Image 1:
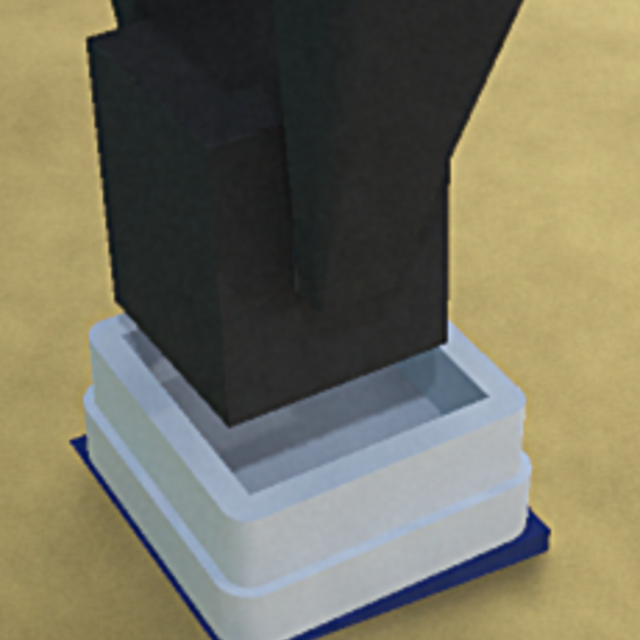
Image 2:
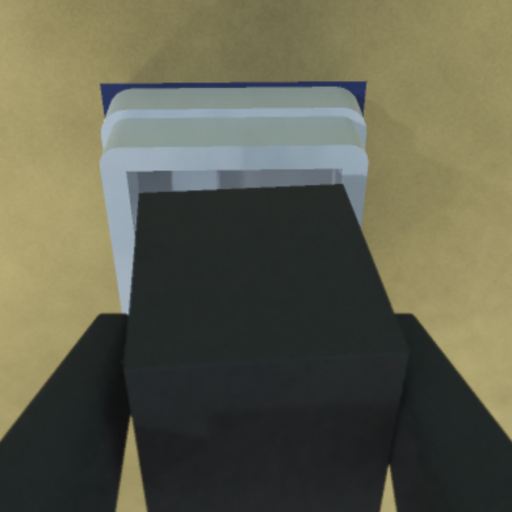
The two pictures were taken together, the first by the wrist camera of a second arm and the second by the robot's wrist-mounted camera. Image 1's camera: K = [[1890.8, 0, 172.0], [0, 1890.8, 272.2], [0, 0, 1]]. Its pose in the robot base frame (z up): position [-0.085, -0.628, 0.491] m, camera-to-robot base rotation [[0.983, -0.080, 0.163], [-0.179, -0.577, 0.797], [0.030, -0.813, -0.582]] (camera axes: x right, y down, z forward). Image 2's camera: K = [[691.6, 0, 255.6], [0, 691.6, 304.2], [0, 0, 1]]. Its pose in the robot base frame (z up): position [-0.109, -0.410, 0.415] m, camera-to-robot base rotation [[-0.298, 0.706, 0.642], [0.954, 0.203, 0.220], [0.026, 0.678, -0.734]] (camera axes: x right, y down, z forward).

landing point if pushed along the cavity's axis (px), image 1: [277, 367]
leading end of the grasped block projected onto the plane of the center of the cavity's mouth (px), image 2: [242, 246]
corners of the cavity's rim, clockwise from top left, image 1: [121, 335], [344, 253], [490, 396], [249, 495]
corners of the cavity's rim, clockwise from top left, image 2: [126, 171], [342, 168], [328, 333], [147, 336]
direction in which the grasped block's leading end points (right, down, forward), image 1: [0.07, 0.82, 0.56]
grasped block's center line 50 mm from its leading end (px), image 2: [266, 446]
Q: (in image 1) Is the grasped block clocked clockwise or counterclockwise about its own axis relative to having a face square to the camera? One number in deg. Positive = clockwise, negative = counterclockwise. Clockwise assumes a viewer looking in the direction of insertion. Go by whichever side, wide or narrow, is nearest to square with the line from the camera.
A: -28
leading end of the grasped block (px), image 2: [243, 271]
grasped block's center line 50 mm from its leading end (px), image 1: [263, 62]
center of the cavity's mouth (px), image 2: [236, 259]
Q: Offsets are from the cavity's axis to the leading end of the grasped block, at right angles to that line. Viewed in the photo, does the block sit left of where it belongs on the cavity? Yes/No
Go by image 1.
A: Yes
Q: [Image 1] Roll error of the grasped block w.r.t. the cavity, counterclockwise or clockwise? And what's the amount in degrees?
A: 0°
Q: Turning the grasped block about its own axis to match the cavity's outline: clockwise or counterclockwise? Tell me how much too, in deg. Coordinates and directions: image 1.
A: 0°
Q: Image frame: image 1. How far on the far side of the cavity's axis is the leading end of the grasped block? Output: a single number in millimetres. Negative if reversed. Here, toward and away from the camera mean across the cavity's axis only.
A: -1
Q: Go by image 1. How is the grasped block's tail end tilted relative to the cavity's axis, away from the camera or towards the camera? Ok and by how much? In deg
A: away, 3°
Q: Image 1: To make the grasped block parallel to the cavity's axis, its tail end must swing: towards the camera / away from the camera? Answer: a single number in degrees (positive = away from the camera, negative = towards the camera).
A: -3
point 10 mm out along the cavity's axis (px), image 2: [236, 284]
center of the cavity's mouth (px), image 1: [300, 365]
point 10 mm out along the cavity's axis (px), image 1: [300, 320]
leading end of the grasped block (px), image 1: [276, 323]
